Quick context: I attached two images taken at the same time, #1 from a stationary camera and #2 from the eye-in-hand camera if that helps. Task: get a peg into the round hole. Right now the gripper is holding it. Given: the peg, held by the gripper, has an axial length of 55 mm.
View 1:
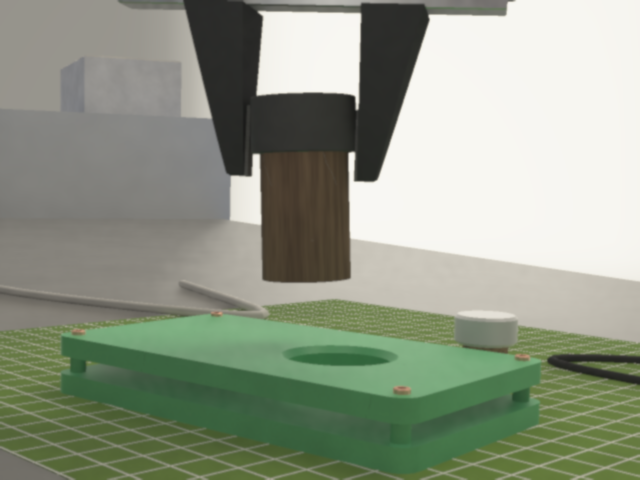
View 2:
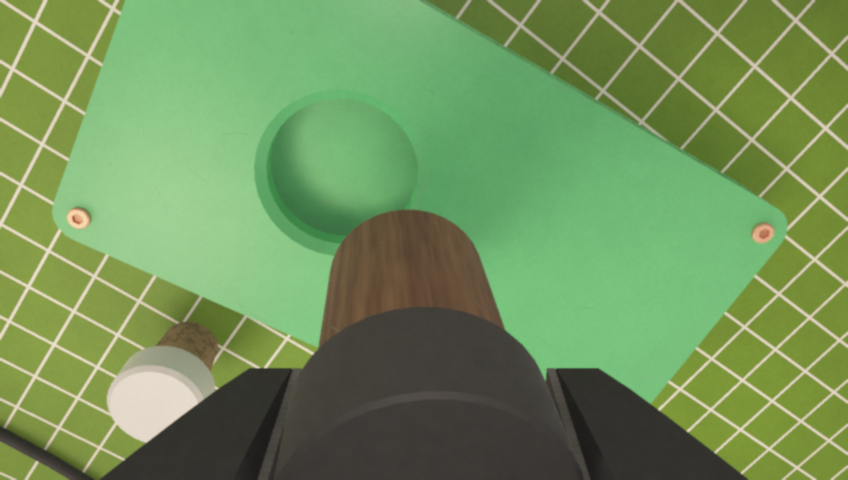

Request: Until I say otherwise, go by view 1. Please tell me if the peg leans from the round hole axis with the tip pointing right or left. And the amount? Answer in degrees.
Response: 2 degrees right
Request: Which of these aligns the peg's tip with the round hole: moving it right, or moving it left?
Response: right
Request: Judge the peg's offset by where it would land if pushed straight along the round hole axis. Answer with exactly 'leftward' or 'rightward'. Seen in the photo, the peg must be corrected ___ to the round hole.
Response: rightward
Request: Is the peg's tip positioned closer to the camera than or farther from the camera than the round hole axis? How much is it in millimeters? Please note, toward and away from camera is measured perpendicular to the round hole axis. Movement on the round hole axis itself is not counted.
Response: 14 mm farther
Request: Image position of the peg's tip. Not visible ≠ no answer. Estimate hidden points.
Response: (306, 278)
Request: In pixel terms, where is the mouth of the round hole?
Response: (339, 355)
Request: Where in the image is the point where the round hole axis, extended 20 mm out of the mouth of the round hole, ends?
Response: (341, 286)
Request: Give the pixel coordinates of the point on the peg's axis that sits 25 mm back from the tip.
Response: (305, 195)
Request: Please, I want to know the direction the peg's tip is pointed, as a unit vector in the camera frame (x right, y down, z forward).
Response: [0.02, 1.00, 0.06]
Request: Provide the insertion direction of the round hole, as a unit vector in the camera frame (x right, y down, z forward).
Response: [-0.02, 1.00, 0.06]
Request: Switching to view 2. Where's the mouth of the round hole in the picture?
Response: (341, 177)
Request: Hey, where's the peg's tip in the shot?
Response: (406, 281)
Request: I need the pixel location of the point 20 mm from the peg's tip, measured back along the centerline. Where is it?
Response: (412, 342)
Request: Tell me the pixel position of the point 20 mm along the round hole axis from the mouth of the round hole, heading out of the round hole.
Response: (331, 213)
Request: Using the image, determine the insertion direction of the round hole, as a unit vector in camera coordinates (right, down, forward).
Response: [-0.02, -0.39, 0.92]
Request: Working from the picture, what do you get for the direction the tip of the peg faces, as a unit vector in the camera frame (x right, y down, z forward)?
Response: [-0.07, -0.39, 0.92]
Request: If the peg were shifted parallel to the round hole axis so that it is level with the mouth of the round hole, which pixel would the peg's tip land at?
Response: (406, 236)
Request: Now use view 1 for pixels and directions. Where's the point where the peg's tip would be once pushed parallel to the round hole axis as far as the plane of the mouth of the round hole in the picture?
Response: (305, 345)
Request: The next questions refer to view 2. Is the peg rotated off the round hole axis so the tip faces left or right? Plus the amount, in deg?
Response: 2 degrees left
